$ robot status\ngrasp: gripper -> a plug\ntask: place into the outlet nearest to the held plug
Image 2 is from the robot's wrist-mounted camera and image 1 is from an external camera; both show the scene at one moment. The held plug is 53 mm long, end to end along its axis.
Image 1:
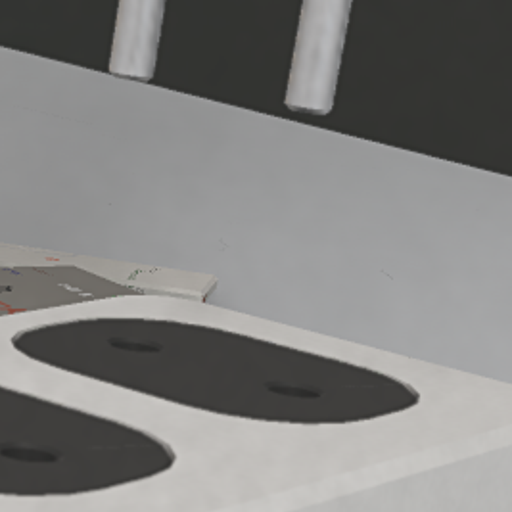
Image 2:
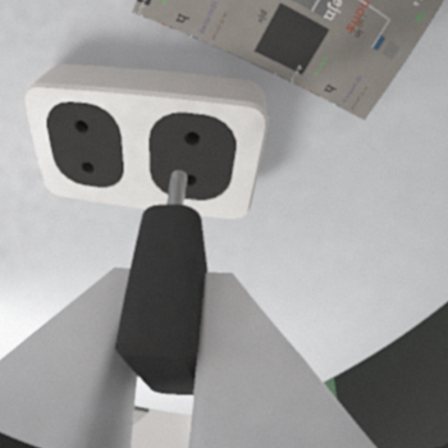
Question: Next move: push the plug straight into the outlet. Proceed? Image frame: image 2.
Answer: No. Tilt the plug's back end 3 degrees left, pivoting on its leading end. Roll it 8 degrees clockwise, as seen from its back end. Move the plug 4.4 mm away from the camera. Then push it straight in.
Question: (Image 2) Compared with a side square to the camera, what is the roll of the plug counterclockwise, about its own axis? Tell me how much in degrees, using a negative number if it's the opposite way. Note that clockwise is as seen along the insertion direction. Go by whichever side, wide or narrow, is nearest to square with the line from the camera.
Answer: +11
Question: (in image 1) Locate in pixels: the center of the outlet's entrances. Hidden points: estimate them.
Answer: (213, 366)
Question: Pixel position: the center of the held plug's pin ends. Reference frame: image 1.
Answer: (216, 94)
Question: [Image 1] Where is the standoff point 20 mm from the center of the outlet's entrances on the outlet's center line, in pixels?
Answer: (243, 163)
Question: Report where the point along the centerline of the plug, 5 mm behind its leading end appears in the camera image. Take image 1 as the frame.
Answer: (225, 41)
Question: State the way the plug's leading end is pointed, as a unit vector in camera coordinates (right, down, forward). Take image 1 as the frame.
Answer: [-0.13, 0.93, 0.33]
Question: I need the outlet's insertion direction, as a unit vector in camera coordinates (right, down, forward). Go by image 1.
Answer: [-0.10, 0.92, 0.37]
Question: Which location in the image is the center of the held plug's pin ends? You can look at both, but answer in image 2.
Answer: (183, 200)
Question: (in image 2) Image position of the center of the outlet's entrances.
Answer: (191, 160)
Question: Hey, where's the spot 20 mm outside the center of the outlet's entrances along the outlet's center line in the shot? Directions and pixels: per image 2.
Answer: (184, 197)
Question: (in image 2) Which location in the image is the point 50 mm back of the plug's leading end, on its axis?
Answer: (166, 366)
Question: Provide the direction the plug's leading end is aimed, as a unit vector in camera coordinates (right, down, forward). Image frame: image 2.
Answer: [-0.03, -0.56, 0.83]
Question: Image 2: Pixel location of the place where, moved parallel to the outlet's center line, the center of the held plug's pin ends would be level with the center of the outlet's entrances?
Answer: (192, 150)
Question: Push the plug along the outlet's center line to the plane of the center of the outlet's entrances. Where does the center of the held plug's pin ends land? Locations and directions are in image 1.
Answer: (178, 356)
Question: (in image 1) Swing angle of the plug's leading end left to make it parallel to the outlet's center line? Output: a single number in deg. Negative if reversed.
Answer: -1
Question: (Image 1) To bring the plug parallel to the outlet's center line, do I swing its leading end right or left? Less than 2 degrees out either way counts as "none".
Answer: none
